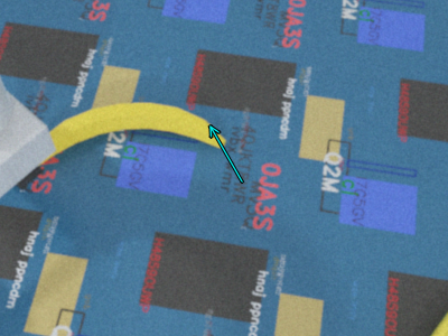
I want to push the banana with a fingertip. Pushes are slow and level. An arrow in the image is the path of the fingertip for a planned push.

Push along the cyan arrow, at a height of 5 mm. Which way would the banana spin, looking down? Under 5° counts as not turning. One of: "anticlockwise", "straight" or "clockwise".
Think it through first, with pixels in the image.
The push goes from [242, 181] to [210, 126].
In the image, it goes mostly up.
The center of mass is at [123, 125].
The push's line passes right of the center of mass.
Pushing up, right of the center of mass, turns it counterclockwise.
Answer: anticlockwise
